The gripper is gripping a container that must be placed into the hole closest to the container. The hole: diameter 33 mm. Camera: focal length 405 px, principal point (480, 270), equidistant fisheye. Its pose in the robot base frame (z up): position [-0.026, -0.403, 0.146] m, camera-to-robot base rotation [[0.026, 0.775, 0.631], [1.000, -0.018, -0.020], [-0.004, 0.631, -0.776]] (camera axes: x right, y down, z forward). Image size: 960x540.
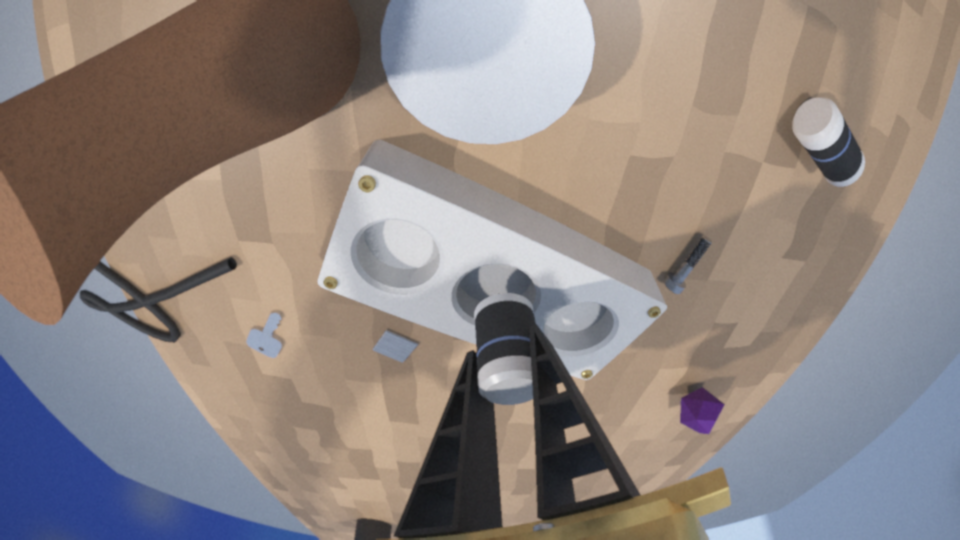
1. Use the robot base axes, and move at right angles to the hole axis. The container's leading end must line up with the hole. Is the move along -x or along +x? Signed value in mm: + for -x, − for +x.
+5
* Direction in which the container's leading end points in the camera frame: [-0.05, -0.70, 0.71]
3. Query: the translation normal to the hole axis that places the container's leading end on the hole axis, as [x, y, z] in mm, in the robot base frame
[-4.8, -2.9, 0.0]
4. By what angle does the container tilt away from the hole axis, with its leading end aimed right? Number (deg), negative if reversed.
-3
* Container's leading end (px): (503, 309)
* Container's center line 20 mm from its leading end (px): (508, 348)
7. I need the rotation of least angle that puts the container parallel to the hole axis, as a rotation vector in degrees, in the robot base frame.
[3, -5, 0]
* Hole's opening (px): (496, 298)
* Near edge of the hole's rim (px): (494, 267)
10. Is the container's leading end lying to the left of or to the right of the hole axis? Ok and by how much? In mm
Right, 3 mm
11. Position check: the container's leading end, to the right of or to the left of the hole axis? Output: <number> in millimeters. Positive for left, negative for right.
-3
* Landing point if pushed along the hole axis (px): (503, 307)
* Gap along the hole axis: 1 mm
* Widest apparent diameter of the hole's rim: 80 px
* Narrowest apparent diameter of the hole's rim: 58 px
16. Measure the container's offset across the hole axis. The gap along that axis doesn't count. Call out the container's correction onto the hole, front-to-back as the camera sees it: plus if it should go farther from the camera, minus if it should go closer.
-5 mm
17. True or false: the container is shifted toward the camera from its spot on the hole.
False
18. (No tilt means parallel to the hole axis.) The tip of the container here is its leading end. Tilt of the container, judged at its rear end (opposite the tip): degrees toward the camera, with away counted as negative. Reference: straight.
-6°
